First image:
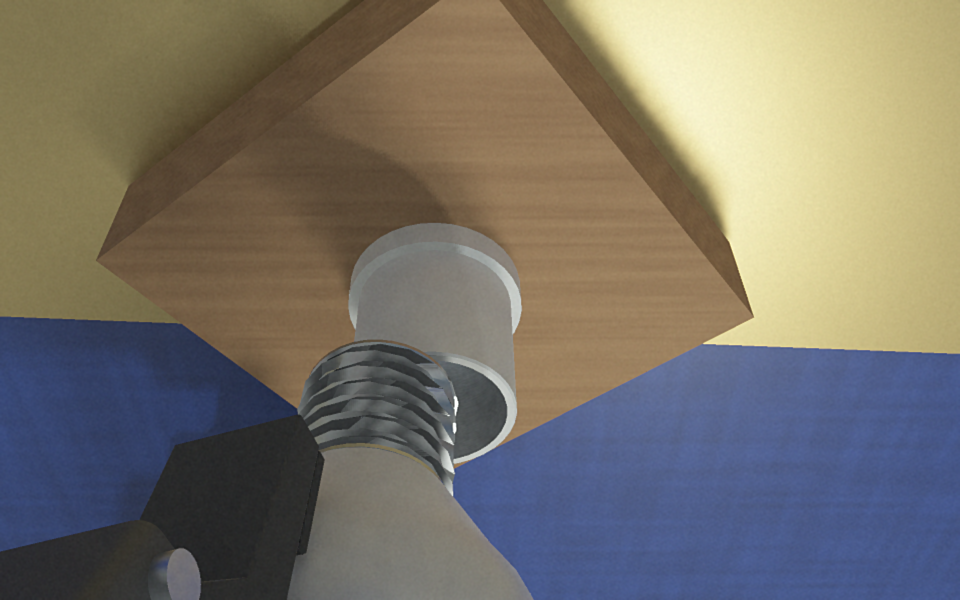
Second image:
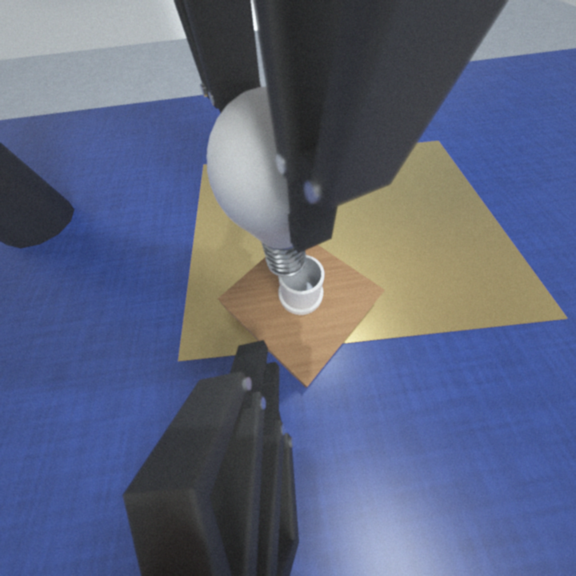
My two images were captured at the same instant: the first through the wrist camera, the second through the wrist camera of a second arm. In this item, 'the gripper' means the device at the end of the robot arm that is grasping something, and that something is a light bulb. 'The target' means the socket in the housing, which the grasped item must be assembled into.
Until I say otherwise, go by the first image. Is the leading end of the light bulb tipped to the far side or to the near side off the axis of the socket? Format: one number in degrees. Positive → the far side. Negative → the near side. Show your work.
If it were straight, the light bulb would be seen about 48° from end-on
It's seen about 41° from end-on
Its tail end leans 48 - 41 = 7° to the near side, so its leading end points to the far side
Answer: +7

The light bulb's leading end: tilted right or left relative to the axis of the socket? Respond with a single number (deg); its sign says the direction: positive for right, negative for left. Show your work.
Leading end at (381, 396)
30 mm back along its center line: (361, 534)
If it were straight, that would be at (368, 550)
The difference has a component of 7.0 px left
At about 7.02 px/mm, that's 7.0 / 7.02 = 1.0 mm
Its tail end leans asin(1.0 / 30) = 2° that way, so its leading end points right
Answer: +2

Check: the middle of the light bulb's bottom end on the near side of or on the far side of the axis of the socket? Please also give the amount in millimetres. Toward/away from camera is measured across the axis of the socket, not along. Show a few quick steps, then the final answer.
The first image: leading end at (381, 396), socket at (432, 413)
The second image: leading end at (286, 262), socket at (301, 273)
Let g be the gap along the axis, d the offset away from the first image's camera, and s the offset to the right in the first image
s ≈ -8.9 mm
In the first image it looks -2.6 mm out along the axis: 0.75 g + 0.66 d + 0.02 s = -2.6
In the second image it looks 6.9 mm out along the axis: 0.51 g - 0.85 d + 0.11 s = 6.9
Solving: g = 3.2 mm, d = -7.3 mm
Answer: near side, 7.3 mm
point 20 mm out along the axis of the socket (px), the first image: (429, 507)
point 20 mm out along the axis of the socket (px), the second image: (301, 255)
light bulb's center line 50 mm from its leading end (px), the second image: (276, 191)
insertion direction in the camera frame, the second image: [0.04, 0.45, 0.89]
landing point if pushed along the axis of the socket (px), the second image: (286, 264)
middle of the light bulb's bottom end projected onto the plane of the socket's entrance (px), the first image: (382, 382)

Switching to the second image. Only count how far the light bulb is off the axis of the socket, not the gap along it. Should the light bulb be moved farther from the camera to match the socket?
No

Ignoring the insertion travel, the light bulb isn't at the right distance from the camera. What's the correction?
Bring it closer to the camera.
